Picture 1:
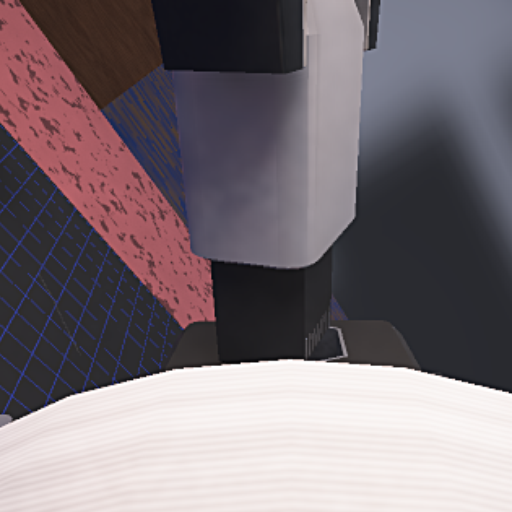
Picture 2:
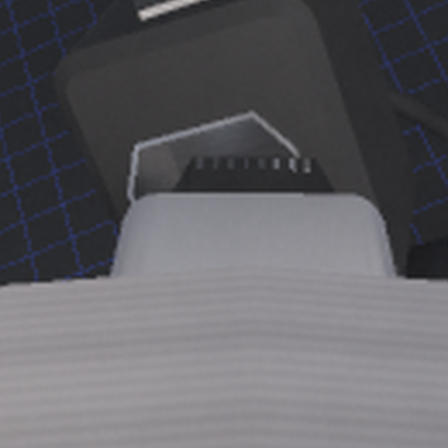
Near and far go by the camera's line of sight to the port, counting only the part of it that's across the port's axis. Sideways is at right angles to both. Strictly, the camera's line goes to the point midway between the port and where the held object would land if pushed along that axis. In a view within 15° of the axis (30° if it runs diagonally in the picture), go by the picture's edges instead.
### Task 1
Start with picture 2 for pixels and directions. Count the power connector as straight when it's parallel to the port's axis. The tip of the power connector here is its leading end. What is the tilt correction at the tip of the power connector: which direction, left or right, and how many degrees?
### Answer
Right, 8°
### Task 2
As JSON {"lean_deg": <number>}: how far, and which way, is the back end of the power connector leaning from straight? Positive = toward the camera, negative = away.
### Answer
{"lean_deg": 6}
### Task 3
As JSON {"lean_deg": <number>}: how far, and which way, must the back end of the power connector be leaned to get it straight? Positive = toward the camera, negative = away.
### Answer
{"lean_deg": -6}
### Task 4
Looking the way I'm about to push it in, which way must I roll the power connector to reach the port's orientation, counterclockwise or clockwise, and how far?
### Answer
Counterclockwise, 20°.
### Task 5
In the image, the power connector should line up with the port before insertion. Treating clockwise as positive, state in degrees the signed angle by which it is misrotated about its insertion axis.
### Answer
+20°
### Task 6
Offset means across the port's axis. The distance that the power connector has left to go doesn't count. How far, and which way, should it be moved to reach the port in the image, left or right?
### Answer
5.2 mm left
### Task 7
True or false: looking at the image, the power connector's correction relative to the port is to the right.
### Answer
False
